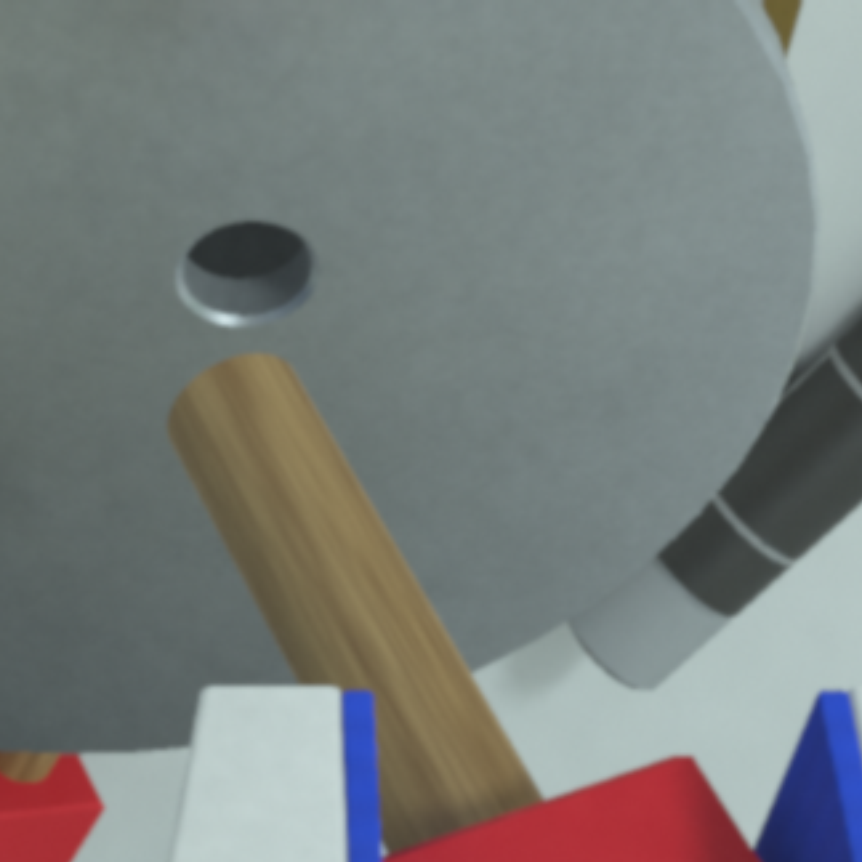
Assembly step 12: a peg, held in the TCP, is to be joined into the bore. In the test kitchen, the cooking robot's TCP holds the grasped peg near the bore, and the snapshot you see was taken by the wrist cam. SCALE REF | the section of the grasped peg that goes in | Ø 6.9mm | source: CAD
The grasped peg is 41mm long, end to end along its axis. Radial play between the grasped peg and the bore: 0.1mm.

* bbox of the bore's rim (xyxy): [183, 226, 312, 321]
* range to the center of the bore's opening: 11.4 cm
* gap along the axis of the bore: 14.5 mm
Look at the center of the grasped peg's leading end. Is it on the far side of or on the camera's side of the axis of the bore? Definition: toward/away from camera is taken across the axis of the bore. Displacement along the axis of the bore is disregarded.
camera's side
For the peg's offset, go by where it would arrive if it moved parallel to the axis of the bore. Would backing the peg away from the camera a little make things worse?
No
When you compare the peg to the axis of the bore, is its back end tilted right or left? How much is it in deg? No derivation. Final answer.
right, 18.7°
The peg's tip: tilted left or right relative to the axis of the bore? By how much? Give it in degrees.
left, 18.7°
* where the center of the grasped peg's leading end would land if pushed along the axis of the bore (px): [214, 194]
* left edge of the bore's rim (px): [183, 281]
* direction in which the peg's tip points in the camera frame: [-0.38, -0.78, 0.49]
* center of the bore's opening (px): [247, 275]
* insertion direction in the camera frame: [-0.06, -0.86, 0.50]
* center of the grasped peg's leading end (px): [232, 407]
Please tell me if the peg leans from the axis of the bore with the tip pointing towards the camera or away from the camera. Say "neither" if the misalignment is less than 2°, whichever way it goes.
neither
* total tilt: 18.7°
